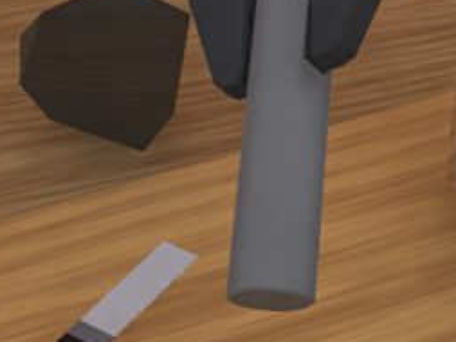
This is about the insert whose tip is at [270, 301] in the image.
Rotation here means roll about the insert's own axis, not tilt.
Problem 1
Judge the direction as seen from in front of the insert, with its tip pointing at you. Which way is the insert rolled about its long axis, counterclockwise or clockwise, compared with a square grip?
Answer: Clockwise

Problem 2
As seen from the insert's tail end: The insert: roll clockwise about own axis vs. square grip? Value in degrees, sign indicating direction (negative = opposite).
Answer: -31.5

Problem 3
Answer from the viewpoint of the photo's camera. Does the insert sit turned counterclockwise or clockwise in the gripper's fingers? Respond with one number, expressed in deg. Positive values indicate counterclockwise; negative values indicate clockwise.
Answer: -31.5

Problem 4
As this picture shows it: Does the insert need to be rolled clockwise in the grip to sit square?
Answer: No
